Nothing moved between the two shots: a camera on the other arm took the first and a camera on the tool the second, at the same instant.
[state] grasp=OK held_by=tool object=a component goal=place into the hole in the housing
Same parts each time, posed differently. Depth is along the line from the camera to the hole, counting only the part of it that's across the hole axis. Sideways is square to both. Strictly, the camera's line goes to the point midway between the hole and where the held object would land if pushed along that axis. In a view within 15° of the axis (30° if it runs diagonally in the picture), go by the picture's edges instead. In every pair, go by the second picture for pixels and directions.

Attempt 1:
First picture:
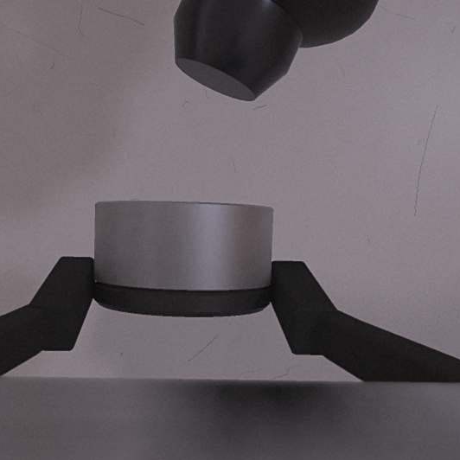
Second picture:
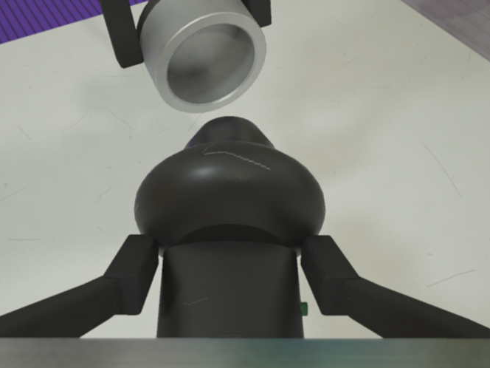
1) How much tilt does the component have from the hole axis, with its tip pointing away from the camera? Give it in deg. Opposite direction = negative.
10

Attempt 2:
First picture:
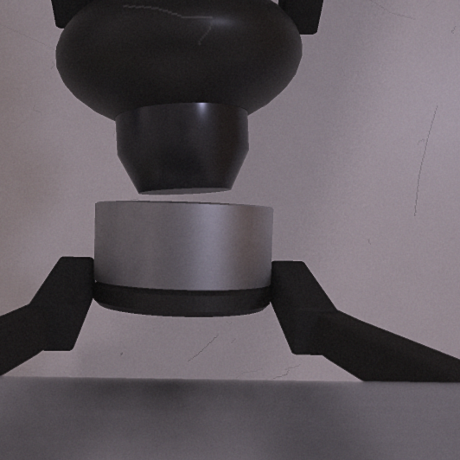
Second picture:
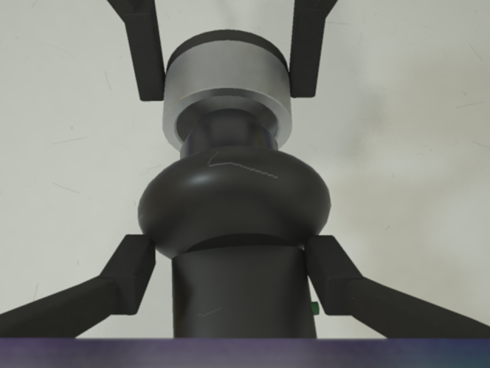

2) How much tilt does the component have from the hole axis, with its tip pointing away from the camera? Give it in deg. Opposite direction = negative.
0
